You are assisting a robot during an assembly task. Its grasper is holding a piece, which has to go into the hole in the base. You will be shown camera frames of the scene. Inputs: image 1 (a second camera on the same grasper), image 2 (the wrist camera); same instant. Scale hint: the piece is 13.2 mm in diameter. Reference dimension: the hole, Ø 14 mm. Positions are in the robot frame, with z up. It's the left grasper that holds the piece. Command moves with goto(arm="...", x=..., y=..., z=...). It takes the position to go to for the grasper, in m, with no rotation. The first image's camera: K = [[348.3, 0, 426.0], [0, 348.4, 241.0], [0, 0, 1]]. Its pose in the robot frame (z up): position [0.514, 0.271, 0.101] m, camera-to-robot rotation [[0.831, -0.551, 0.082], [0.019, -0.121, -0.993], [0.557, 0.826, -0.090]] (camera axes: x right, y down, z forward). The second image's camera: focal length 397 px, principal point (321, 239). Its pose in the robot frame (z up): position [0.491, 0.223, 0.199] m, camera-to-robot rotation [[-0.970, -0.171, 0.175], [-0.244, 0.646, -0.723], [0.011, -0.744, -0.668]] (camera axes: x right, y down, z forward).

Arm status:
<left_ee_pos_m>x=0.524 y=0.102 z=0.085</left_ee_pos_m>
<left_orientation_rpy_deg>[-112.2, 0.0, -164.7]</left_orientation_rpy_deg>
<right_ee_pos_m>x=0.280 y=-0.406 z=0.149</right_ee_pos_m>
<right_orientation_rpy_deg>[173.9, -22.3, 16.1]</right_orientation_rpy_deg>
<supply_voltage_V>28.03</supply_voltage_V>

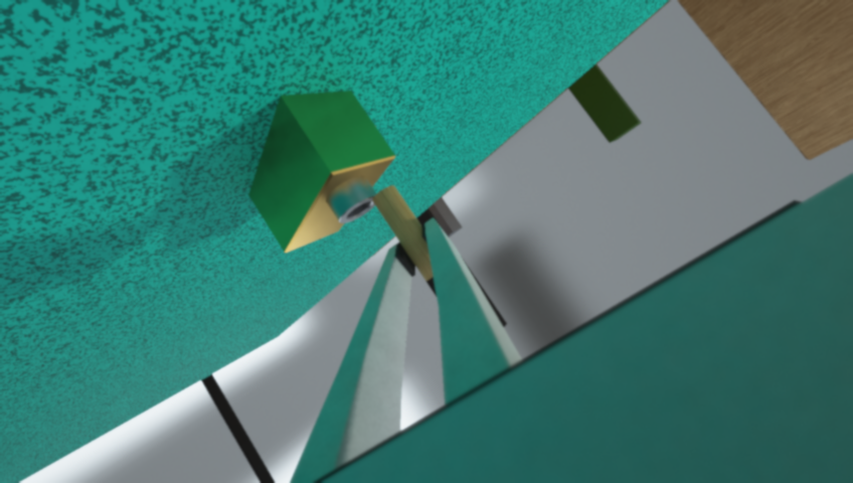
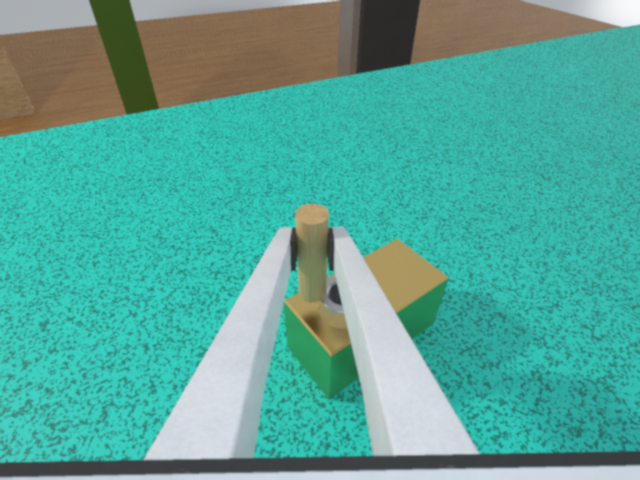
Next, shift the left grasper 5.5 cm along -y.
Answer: goto(arm="left", x=0.524, y=0.047, z=0.085)
